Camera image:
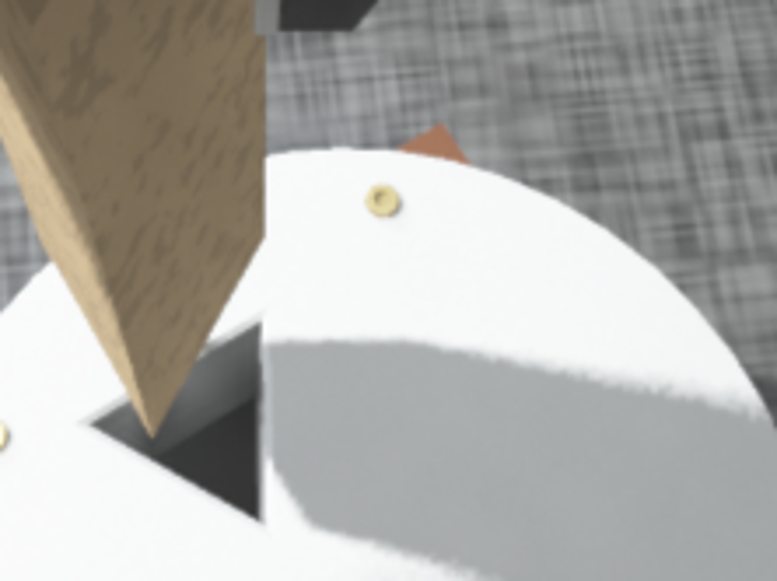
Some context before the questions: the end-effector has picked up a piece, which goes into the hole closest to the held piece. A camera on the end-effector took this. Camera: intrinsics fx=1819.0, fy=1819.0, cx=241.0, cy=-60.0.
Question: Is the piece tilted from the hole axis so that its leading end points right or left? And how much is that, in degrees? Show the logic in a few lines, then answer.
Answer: Leading end at (153, 304)
50 mm back along its center line: (123, 167)
If it were straight, that would be at (133, 180)
The difference has a component of 10.2 px left
At about 10.67 px/mm, that's 10.2 / 10.67 = 1.0 mm
Its top leans asin(1.0 / 50) = 1° that way, so its leading end points right
Answer: right, 1°
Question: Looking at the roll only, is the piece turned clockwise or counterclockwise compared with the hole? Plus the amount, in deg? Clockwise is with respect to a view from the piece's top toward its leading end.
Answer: clockwise, 30°
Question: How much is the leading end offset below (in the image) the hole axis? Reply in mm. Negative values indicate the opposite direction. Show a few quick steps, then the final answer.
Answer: Leading end at (153, 304), hole at (205, 421)
Gap along the axis ≈ 34.4 mm
Pushed straight in, it lands at (162, 363)
Its miss has a component of 57.7 px up in the image
Scale that way ≈ 7.51 px/mm
Offset = 57.7 / 7.51 = 7.7 mm
Answer: -7.7
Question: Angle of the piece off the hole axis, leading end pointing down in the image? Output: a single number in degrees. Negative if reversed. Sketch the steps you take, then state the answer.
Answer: Leading end at (153, 304)
50 mm back along its center line: (123, 167)
If it were straight, that would be at (133, 180)
The difference has a component of 12.9 px up in the image
At about 10.28 px/mm, that's 12.9 / 10.28 = 1.3 mm
Its top leans asin(1.3 / 50) = 1° that way, so its leading end points down in the image
Answer: +1
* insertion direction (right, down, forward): [-0.01, 0.42, 0.91]
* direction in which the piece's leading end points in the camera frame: [0.01, 0.44, 0.90]
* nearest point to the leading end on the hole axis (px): (202, 369)
